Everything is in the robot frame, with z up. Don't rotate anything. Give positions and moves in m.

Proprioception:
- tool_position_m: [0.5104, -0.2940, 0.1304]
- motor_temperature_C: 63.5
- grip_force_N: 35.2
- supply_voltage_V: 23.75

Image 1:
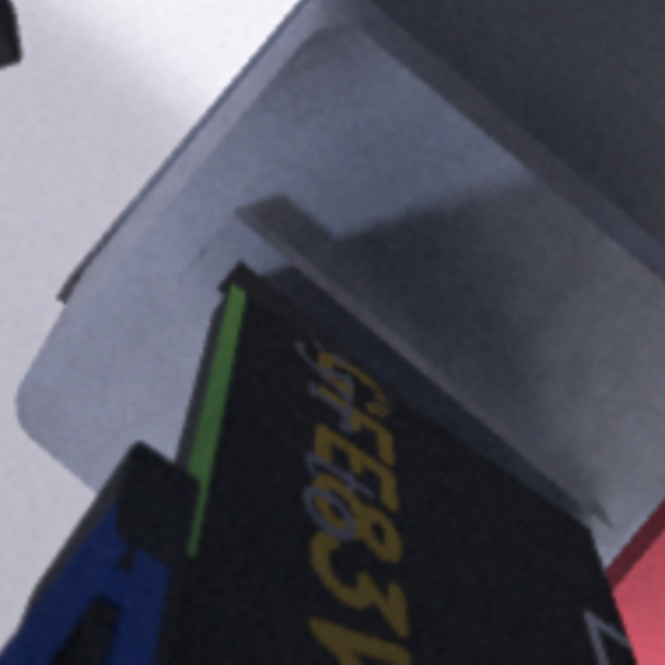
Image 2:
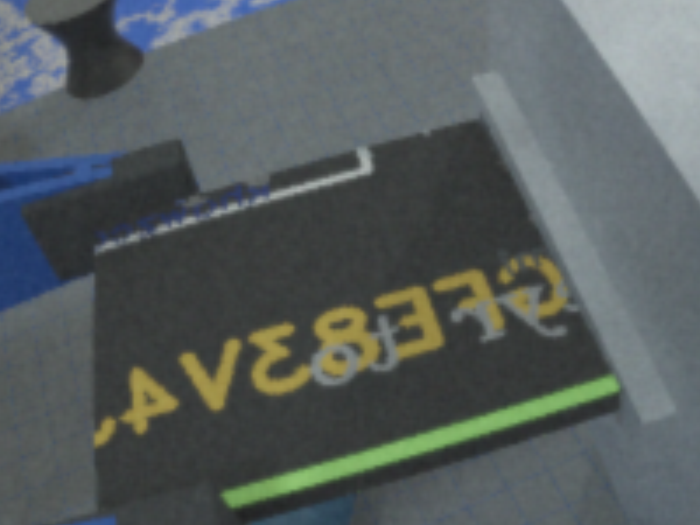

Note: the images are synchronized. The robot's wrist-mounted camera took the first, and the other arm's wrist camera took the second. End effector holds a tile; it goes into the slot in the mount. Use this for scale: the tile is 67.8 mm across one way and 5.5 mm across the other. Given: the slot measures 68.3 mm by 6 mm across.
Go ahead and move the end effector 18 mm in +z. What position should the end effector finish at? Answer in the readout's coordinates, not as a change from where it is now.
[0.5104, -0.2940, 0.1484]
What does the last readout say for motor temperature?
63.5 C
